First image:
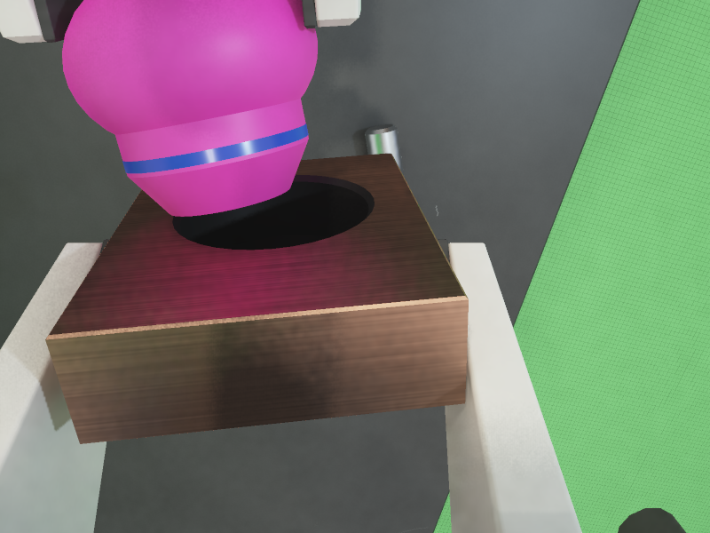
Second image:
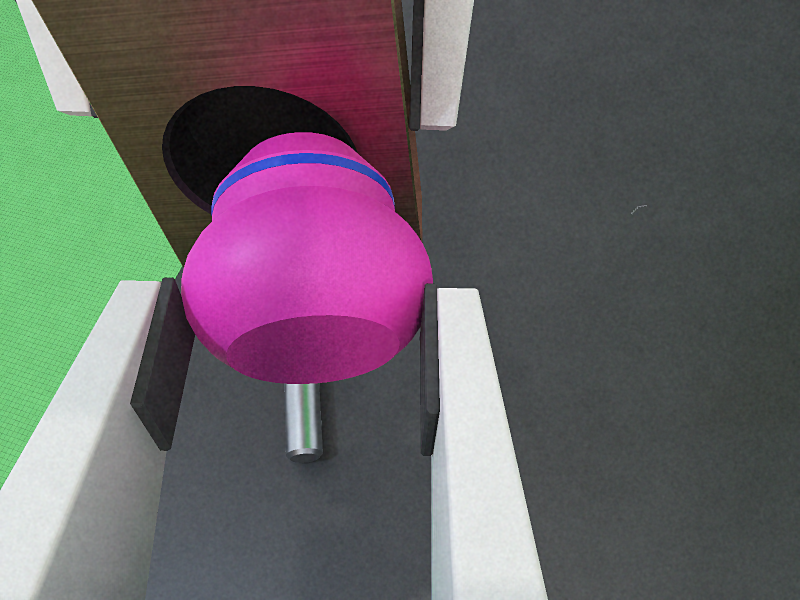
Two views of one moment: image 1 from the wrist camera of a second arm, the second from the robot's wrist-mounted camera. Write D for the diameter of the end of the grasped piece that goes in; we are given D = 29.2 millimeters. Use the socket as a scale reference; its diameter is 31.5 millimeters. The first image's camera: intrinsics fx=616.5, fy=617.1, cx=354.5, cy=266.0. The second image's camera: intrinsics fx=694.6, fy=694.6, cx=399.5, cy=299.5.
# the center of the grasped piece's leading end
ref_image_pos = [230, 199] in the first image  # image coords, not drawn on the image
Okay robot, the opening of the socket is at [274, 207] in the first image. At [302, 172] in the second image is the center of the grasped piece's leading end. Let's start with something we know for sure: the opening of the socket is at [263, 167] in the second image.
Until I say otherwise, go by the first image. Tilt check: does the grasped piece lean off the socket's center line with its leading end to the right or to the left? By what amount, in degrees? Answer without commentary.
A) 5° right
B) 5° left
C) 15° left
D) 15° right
A

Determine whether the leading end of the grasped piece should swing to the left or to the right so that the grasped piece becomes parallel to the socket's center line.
Left

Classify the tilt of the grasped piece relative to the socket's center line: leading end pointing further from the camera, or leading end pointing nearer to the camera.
Nearer

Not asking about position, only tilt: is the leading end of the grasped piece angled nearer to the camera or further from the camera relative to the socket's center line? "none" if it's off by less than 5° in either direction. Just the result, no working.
Nearer

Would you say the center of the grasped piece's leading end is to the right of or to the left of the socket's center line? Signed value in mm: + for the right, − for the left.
-7.0

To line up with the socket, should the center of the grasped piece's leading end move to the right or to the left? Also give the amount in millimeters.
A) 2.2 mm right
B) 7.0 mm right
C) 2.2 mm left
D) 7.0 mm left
B

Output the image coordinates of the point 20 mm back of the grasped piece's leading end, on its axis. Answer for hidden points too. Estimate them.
[199, 74]

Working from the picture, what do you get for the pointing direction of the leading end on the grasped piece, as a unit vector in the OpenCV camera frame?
[0.18, 0.94, 0.30]

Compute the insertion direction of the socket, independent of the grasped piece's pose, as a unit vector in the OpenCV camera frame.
[0.05, 0.89, 0.45]

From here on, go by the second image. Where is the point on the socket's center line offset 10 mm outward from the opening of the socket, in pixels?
[255, 210]

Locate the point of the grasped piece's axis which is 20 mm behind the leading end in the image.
[309, 275]

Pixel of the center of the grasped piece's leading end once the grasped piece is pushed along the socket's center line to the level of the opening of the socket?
[303, 163]

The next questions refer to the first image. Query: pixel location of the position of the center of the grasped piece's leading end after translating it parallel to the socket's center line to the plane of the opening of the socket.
[232, 211]
